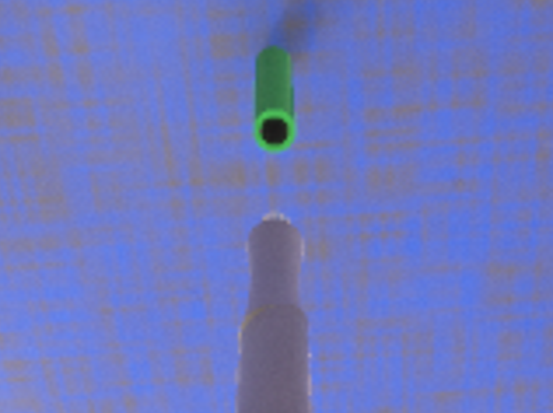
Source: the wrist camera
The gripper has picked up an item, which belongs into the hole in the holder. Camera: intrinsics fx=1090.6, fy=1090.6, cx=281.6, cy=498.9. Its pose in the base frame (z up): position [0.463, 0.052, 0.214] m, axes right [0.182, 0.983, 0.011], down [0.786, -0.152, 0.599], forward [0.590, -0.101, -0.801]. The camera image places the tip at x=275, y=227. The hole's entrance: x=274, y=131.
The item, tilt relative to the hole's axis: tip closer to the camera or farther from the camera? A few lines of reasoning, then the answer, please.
Tip at x=275, y=227
50 mm back along its center line: x=273, y=374
If it were straight, that would be at x=277, y=393
The difference has a component of 18.9 px closer to the camera
At about 7.24 px/mm, that's 18.9 / 7.24 = 2.6 mm
Its rear end leans asin(2.6 / 50) = 3° that way, so its tip points farther from the camera
Answer: farther

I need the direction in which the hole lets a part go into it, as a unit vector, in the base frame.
[0.00, 0.00, -1.00]

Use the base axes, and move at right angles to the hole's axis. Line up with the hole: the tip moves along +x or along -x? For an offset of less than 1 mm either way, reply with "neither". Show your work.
Move right ≈ 0.1 mm, along [0.17, 0.99, 0.00]
Move farther from the camera ≈ -2.0 mm, along [0.99, -0.17, 0.00]
x: 0.1 × 0.17 + -2.0 × 0.99 = -2.0 mm
Answer: -x

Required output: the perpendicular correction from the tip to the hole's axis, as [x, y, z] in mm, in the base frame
[-1.9, 0.5, 0.0]

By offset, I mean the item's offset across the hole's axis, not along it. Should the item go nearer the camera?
Yes

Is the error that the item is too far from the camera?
Yes
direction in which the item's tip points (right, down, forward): [0.00, -0.56, 0.83]
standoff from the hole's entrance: 39.8 mm
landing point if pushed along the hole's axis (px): x=274, y=141
